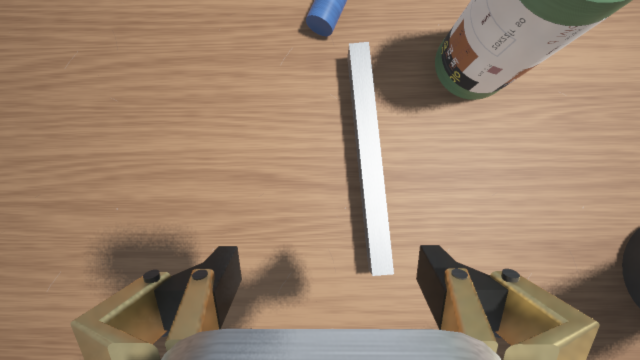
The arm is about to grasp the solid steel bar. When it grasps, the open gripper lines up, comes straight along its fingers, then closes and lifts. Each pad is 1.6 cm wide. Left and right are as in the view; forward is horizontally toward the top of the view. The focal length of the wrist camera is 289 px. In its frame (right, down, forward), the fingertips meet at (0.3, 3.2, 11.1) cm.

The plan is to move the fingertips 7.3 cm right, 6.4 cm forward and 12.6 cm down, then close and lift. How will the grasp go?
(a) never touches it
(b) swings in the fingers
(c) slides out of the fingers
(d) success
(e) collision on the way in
e

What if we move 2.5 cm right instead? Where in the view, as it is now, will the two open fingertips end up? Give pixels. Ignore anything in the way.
(304, 263) and (484, 263)

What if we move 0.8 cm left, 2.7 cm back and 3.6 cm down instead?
(244, 305) and (380, 305)

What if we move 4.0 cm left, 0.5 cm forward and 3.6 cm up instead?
(50, 271) and (305, 270)

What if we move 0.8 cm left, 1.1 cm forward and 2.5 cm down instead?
(239, 230) and (383, 229)

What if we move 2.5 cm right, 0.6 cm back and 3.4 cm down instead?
(309, 261) and (446, 261)

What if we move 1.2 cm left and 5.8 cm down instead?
(250, 244) and (366, 243)

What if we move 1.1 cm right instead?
(269, 263) and (448, 262)

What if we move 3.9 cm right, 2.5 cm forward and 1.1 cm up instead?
(343, 197) and (541, 195)
